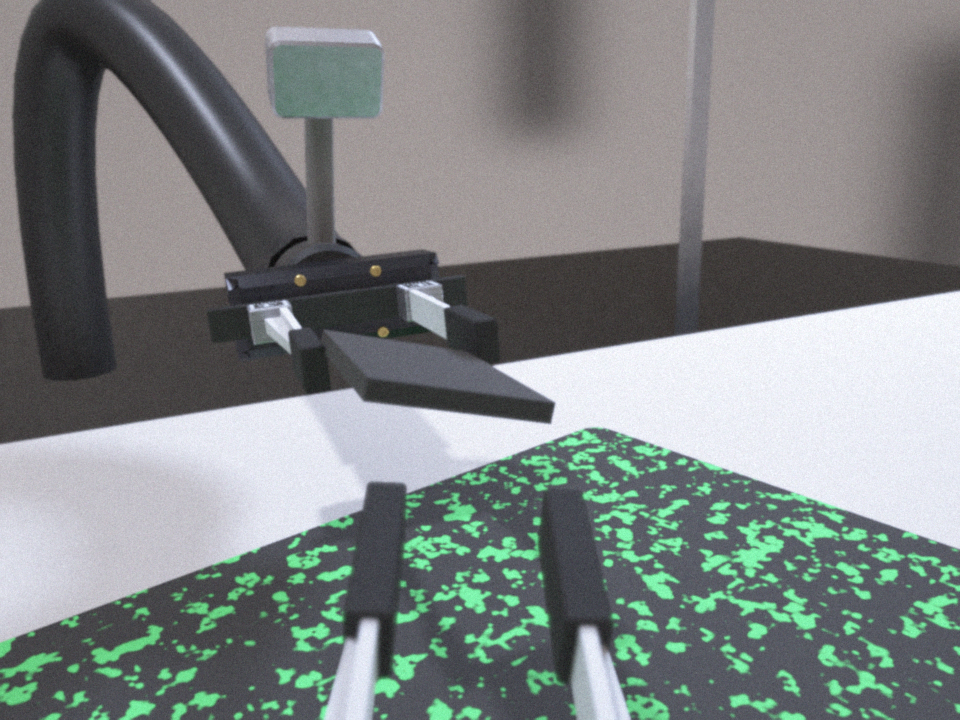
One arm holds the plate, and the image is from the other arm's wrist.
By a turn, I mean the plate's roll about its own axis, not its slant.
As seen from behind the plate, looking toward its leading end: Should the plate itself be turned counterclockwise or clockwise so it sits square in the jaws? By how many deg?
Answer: clockwise, 18°
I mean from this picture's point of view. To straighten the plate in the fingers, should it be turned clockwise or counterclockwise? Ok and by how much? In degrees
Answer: counterclockwise, 18°
